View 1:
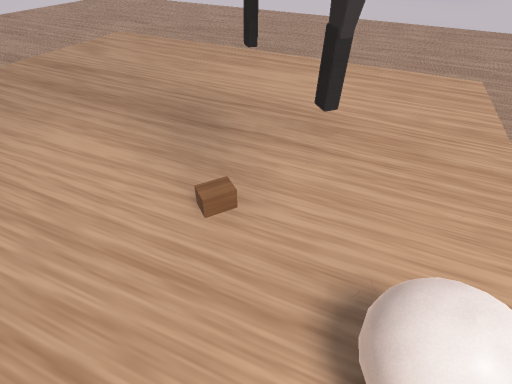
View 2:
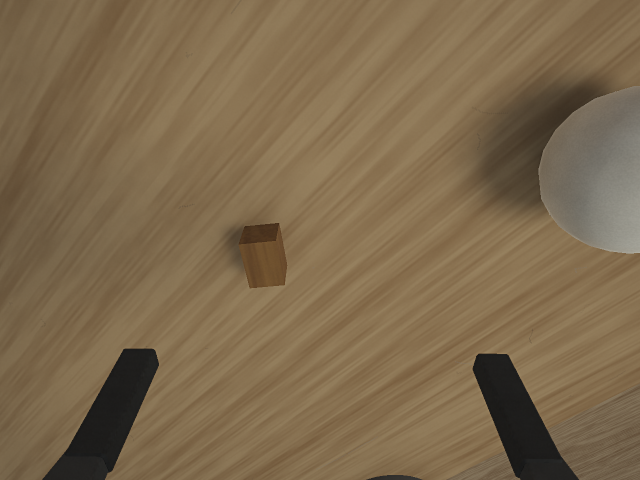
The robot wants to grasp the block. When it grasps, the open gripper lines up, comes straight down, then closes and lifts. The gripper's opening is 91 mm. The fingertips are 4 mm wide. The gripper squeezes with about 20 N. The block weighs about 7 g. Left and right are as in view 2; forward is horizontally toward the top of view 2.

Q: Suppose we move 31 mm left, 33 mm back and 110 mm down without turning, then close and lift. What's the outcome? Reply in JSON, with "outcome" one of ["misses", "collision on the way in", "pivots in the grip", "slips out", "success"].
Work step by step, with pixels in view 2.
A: Open fingertips: (182, 248) and (344, 251)
Their height above the table: 9 mm
Way in: clear.
The fingers overlap it by 11 mm from their tips.
Width at the pads: 20 mm
Once gripped, the pads press on it about 5° from head-on.
Weight: about 7 g
Center of mass: (264, 255), 3 mm horizontally from the middle of where it's gripped
The pads can hold that.
Answer: {"outcome": "success"}
